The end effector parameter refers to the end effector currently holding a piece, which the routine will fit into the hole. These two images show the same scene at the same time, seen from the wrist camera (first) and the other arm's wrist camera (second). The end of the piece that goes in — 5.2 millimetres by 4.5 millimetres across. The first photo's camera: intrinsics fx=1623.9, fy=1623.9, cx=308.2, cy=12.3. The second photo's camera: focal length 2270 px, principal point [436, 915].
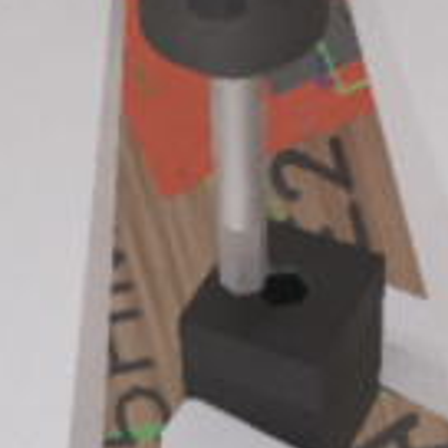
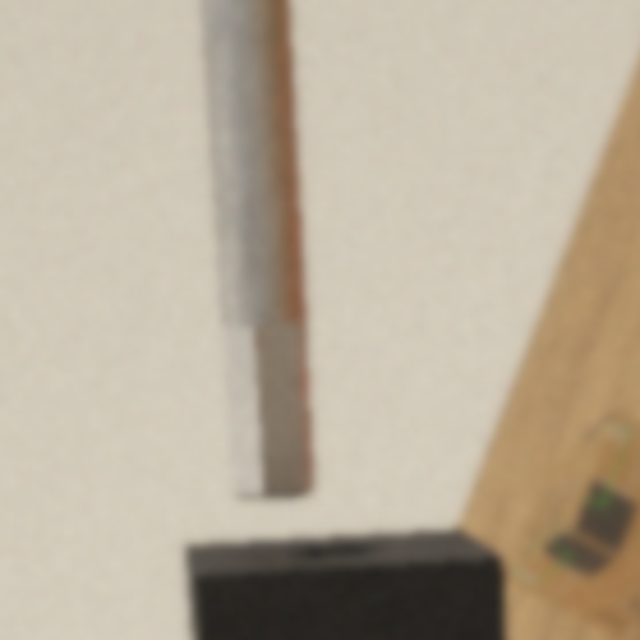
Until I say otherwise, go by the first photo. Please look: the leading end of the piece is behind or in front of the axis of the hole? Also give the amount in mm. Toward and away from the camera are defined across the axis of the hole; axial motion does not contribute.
1.5 mm in front
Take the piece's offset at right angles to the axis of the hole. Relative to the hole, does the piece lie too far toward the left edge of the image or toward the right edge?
It lies too far toward the left edge.
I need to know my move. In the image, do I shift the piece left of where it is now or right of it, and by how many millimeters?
Right of it, 4.2 mm
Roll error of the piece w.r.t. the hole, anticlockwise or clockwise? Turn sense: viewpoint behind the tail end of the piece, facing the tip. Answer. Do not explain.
Anticlockwise
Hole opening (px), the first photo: [283, 286]
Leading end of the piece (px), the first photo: [244, 279]
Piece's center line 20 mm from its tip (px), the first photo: [238, 139]
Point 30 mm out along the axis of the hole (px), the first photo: [280, 74]
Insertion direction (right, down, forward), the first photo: [0.00, 0.78, 0.62]
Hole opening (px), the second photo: [336, 549]
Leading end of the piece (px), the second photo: [275, 496]
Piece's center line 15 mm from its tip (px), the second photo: [259, 237]
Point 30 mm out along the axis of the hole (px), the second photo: [307, 11]
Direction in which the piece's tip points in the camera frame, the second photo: [0.04, 0.96, 0.27]
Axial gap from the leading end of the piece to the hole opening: 3.0 mm
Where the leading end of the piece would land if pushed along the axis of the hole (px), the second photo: [278, 547]
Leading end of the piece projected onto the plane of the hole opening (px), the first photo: [245, 298]
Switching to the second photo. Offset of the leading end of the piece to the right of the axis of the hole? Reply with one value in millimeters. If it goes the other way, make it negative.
-3.5
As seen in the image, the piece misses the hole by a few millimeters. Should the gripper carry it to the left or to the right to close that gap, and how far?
To the right, 3.5 mm
